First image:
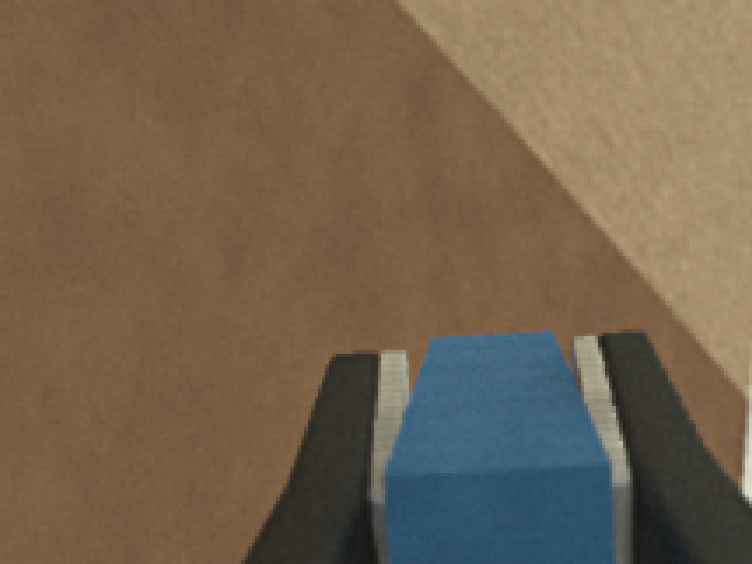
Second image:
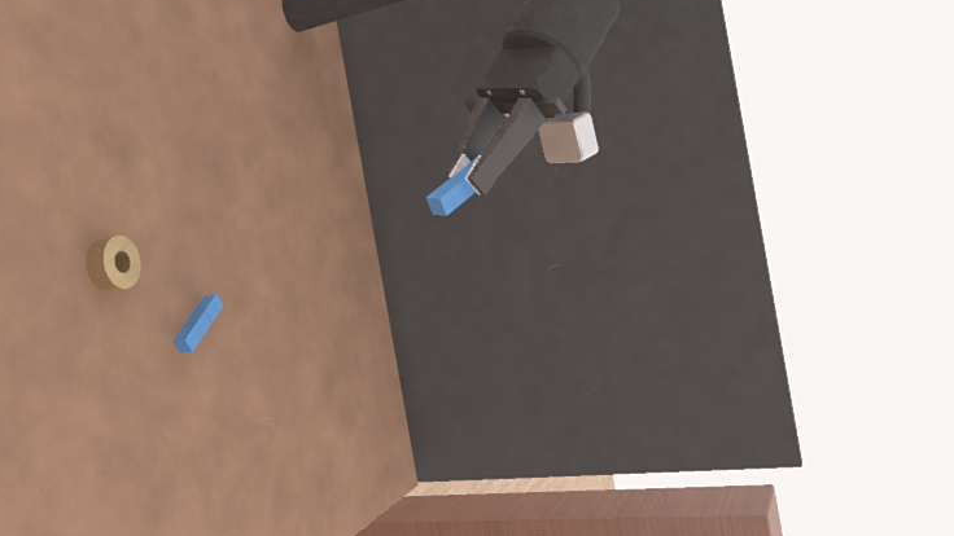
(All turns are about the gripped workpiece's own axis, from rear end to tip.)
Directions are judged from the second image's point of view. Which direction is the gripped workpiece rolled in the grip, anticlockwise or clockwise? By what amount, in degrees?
anticlockwise, 1°
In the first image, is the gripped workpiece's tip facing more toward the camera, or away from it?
away
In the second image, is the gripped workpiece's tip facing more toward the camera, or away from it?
toward
